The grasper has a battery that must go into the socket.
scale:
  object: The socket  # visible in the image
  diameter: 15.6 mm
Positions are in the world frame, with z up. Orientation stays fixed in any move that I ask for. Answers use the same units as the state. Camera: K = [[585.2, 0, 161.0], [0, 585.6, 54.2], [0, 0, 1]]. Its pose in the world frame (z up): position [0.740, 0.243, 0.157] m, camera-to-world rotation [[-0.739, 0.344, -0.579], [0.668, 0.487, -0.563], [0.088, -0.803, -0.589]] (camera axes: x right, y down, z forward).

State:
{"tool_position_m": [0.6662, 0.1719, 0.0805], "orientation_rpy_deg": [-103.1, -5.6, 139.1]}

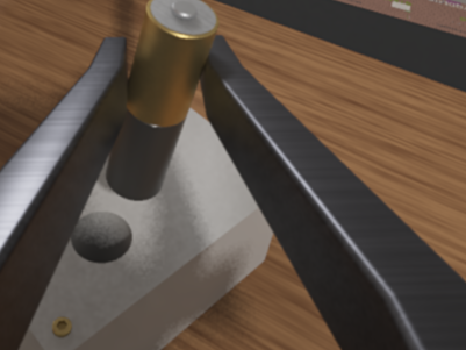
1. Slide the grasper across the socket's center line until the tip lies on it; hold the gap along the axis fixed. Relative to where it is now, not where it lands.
[0.0085, -0.0010, 0.0000]
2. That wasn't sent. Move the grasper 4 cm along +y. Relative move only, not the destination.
[0.0000, 0.0400, 0.0000]
